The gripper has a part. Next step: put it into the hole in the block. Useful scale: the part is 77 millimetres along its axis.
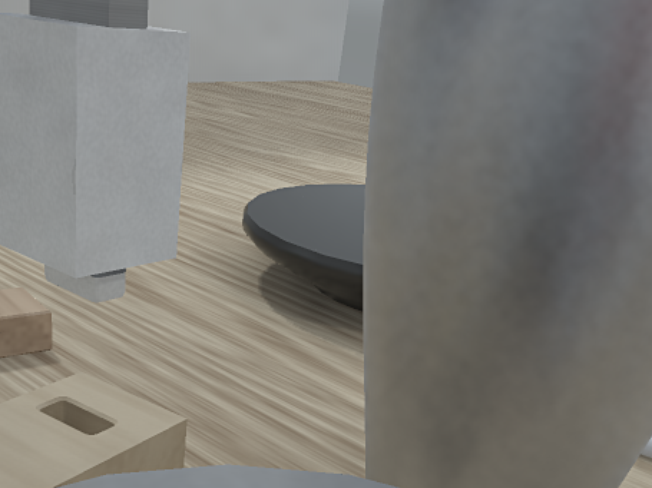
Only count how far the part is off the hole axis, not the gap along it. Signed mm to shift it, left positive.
1.4 mm
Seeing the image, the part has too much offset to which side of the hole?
The right
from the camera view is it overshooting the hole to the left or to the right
to the right
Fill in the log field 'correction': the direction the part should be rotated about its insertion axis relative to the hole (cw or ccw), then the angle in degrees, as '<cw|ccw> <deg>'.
ccw 6
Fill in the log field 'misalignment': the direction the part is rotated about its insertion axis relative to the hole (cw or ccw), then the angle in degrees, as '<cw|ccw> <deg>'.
cw 6
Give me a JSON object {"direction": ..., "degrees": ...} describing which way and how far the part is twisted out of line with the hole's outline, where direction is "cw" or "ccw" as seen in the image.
{"direction": "cw", "degrees": 6}
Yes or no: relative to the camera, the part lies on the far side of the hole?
No
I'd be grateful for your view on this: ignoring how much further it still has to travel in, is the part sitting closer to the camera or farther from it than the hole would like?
closer
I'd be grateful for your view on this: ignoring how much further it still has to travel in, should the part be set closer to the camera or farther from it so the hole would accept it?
farther
